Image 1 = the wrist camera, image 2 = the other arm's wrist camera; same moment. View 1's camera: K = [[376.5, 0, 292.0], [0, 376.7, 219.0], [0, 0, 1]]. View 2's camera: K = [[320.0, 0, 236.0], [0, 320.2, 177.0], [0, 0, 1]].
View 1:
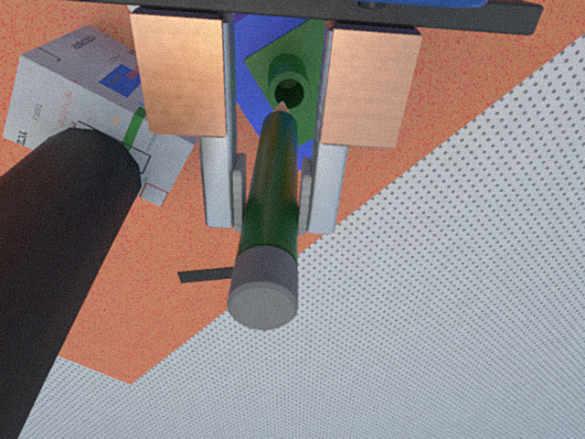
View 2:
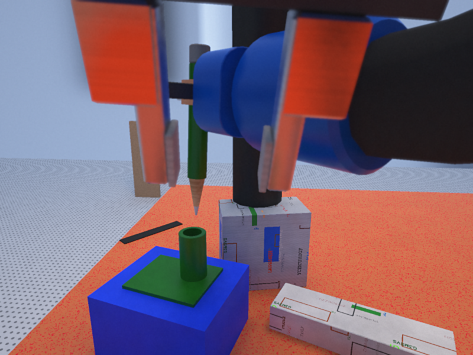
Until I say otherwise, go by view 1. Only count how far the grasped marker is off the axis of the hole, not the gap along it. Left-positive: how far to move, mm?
-4.3 mm
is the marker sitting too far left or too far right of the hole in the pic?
too far left
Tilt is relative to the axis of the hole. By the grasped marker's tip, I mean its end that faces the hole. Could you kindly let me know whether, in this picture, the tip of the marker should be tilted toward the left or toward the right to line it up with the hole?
The tip should be tilted toward the left.
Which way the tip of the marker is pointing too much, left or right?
It points too much to the right.
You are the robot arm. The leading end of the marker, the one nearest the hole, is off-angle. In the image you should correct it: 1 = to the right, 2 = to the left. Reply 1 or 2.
2
